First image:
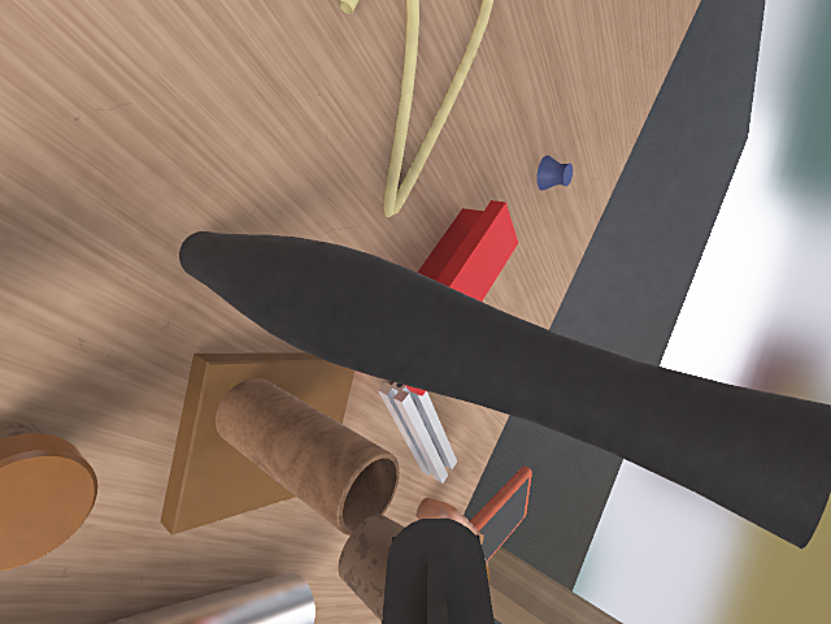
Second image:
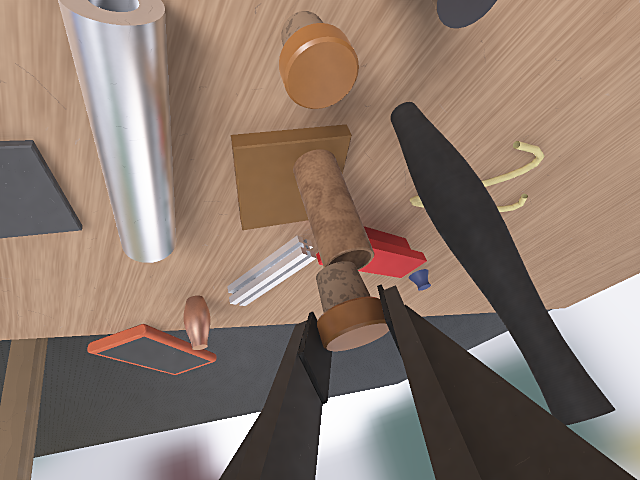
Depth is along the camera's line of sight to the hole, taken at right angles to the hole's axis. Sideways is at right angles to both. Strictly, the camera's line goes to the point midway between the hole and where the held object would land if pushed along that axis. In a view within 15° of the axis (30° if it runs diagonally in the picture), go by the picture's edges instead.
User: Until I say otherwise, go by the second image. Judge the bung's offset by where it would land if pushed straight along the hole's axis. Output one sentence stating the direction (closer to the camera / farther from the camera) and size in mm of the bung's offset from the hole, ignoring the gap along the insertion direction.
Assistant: The bung is 8 mm closer to the camera.
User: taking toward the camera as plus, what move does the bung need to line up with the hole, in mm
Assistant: -8 mm
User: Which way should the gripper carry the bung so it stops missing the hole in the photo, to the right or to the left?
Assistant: It should carry it to the right.
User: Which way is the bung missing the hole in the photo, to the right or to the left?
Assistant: It's missing it to the left.
